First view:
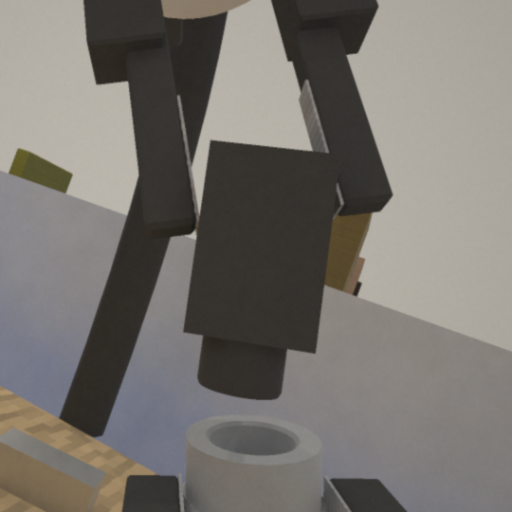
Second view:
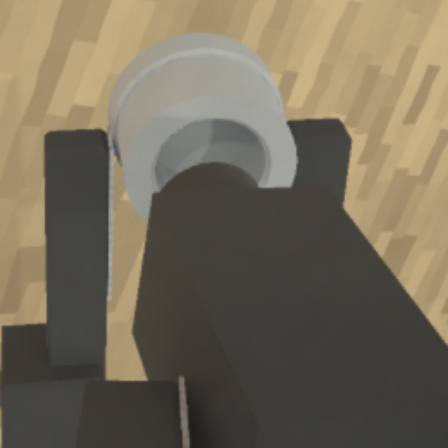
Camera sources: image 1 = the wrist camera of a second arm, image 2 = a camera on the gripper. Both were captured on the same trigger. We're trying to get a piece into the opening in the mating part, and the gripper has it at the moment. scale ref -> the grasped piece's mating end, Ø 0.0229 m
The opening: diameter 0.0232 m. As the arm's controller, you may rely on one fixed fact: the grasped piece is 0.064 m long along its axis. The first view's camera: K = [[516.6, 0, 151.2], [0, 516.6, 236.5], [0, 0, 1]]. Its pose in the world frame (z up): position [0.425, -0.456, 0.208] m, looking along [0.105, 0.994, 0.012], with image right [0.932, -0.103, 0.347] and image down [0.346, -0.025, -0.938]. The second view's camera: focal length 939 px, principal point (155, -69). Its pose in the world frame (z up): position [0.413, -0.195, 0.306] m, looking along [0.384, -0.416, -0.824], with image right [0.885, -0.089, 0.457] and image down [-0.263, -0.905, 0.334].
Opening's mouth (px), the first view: (252, 436)
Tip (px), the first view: (238, 388)
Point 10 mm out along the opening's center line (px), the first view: (252, 399)
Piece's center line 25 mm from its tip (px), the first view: (250, 297)
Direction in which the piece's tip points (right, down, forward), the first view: [-0.14, 0.99, -0.06]
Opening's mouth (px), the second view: (211, 170)
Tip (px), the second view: (204, 211)
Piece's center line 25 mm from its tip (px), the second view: (250, 299)
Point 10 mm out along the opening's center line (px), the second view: (220, 200)
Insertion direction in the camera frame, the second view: [-0.13, -0.37, 0.92]
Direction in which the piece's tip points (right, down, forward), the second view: [-0.26, -0.32, 0.91]
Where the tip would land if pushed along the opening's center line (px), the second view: (193, 170)
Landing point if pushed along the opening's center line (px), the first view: (237, 436)
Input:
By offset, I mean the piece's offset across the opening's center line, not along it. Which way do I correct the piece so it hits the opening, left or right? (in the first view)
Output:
right
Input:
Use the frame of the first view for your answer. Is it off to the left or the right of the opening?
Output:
left
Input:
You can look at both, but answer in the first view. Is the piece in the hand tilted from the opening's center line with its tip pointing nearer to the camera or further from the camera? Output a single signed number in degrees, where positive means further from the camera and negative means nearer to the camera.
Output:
-4
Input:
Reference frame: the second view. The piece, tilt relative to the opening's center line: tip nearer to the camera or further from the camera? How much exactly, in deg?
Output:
0°
